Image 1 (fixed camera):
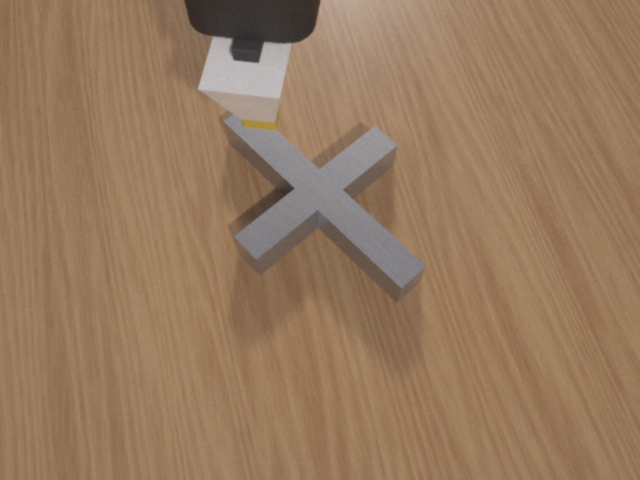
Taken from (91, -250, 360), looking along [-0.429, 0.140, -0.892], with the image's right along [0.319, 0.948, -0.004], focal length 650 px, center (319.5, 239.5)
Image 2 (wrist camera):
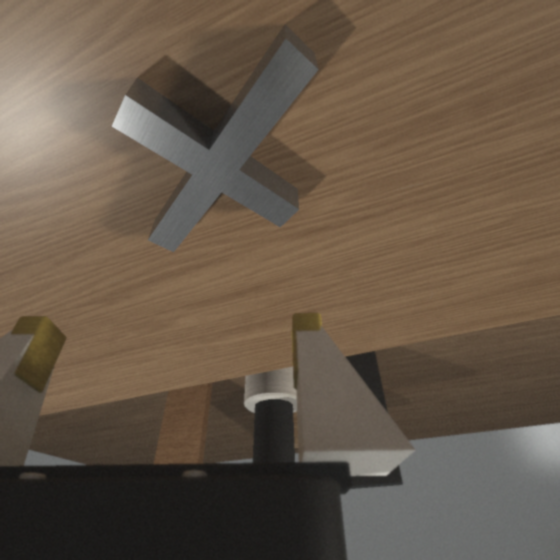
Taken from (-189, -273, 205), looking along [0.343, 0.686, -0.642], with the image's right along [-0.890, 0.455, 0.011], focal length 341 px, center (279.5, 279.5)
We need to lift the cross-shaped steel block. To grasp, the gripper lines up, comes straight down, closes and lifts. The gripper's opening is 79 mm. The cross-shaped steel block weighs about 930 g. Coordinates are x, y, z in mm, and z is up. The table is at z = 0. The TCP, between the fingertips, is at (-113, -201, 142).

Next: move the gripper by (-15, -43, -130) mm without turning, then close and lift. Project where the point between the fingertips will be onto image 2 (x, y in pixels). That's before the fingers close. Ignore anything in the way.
(190, 44)

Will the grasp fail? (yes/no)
yes
